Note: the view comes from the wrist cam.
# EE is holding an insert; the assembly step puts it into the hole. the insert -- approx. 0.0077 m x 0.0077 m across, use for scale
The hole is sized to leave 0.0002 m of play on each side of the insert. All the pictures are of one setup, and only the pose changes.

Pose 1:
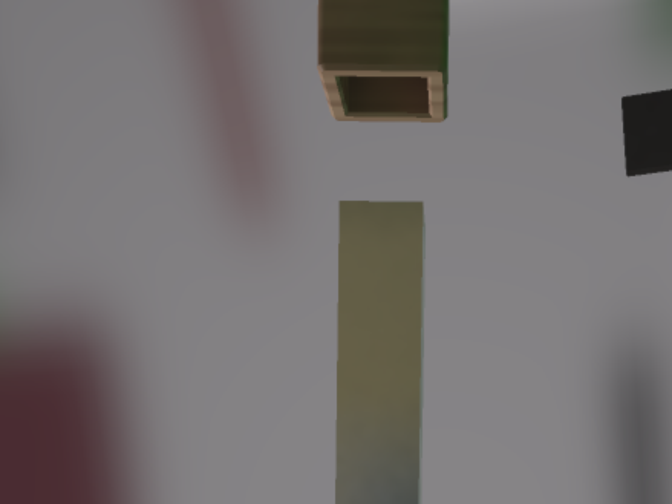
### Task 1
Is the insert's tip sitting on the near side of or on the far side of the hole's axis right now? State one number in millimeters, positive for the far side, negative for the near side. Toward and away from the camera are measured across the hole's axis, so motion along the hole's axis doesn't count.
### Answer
0.0
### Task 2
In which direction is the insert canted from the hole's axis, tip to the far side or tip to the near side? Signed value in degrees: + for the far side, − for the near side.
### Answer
0
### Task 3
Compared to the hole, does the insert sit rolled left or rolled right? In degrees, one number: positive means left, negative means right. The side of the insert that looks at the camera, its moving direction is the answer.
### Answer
0
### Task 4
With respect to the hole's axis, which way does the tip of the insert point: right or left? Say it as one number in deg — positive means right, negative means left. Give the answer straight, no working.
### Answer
0
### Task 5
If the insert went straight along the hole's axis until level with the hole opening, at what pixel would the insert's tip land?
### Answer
(385, 97)

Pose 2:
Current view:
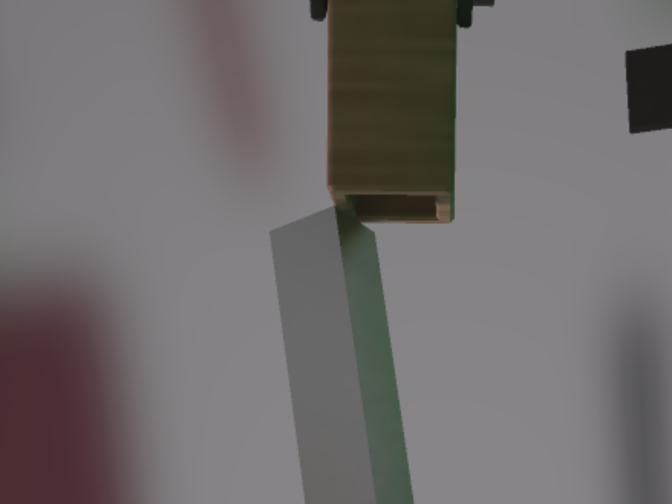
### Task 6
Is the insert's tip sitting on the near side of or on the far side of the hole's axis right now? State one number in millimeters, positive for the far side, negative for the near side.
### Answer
4.5
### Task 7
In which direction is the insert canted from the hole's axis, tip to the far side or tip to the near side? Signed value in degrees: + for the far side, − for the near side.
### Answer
11
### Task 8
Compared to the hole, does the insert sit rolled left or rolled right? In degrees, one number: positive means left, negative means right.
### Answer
25
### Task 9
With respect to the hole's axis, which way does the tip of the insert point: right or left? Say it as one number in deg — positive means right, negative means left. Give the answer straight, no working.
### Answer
-8
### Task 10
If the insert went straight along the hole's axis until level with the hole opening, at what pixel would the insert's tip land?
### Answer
(323, 217)

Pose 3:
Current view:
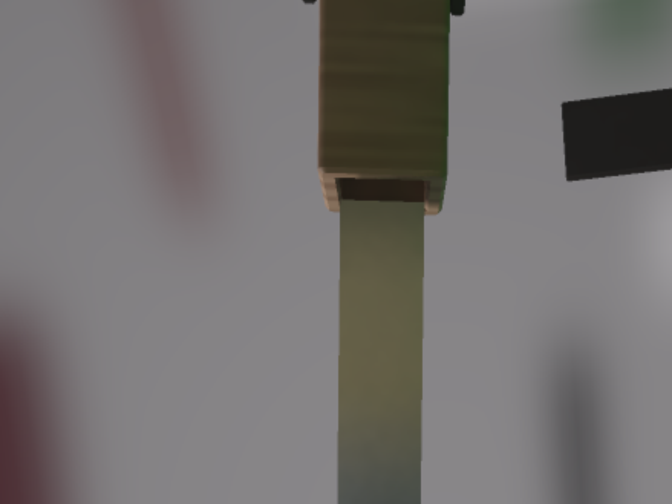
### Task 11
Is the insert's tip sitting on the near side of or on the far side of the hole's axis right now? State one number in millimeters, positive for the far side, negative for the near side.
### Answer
0.0
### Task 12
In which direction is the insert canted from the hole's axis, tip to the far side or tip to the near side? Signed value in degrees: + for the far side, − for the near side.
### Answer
0
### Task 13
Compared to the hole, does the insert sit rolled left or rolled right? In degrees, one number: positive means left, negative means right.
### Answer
0
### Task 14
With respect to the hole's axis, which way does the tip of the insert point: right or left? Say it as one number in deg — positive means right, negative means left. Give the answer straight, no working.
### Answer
0
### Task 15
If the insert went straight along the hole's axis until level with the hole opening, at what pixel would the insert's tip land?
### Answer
(383, 195)
